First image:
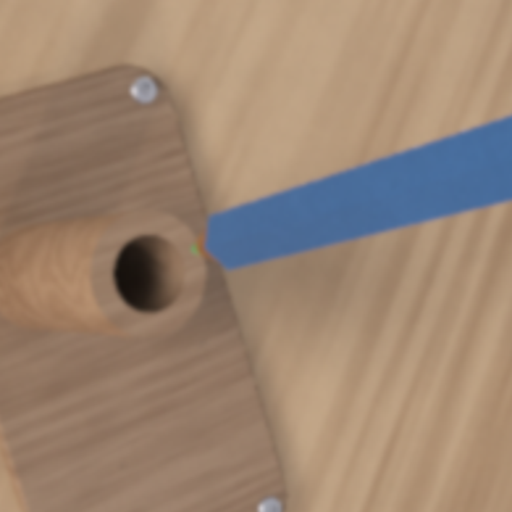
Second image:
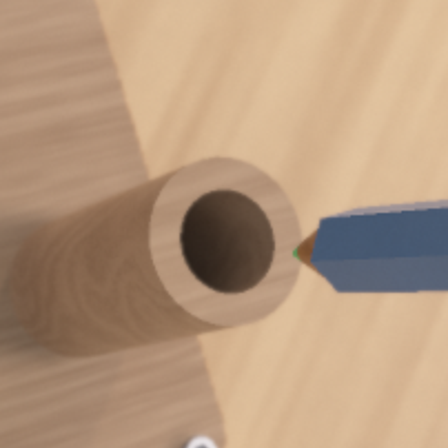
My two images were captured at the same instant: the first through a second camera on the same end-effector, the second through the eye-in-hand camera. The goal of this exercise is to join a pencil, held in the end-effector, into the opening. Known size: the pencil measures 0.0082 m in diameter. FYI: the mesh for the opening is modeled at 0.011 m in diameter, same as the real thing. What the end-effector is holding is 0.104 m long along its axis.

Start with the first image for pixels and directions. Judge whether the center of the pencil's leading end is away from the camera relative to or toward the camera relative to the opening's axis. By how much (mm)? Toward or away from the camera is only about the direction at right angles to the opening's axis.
toward, 0.2 mm
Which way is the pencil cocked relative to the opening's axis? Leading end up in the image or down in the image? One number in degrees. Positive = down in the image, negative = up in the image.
5.9
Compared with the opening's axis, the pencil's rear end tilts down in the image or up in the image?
up
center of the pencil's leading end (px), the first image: [194, 248]
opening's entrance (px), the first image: [149, 273]
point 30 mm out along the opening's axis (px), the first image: [256, 271]
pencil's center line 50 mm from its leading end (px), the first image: [425, 182]
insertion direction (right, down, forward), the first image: [-0.52, 0.03, 0.85]
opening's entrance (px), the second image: [228, 241]
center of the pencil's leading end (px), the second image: [296, 253]
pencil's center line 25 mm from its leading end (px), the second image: [433, 245]
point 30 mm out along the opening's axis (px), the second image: [372, 197]
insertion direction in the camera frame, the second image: [-0.51, 0.03, 0.86]
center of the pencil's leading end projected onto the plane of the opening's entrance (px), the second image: [231, 270]
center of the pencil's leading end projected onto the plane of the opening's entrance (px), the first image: [147, 251]
